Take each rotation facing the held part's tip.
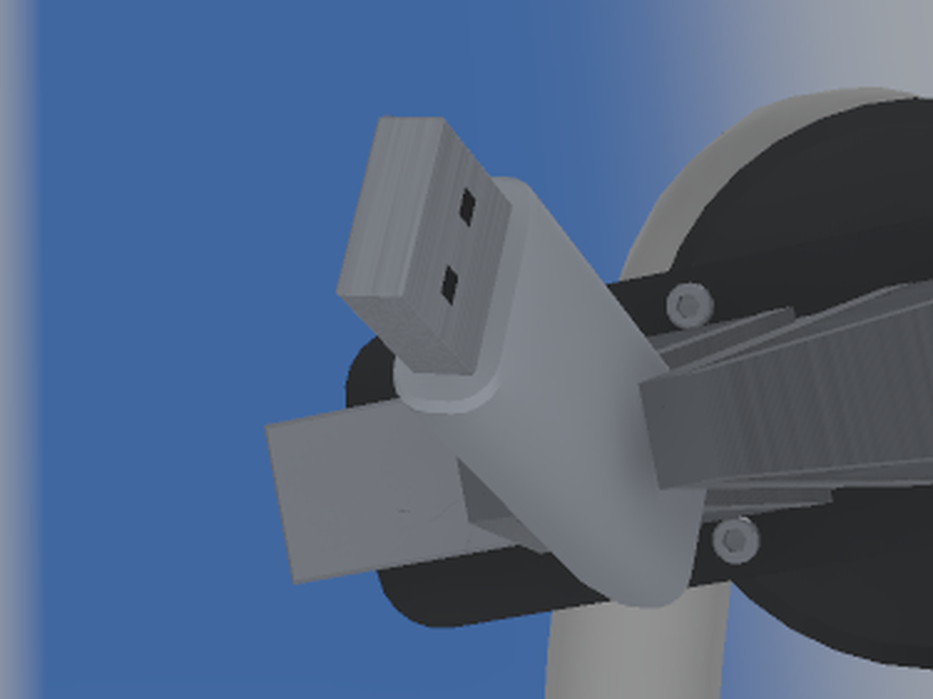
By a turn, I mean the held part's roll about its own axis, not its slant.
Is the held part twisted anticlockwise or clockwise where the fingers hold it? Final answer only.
Clockwise
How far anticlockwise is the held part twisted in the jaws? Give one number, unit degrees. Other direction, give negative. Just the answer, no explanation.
-14
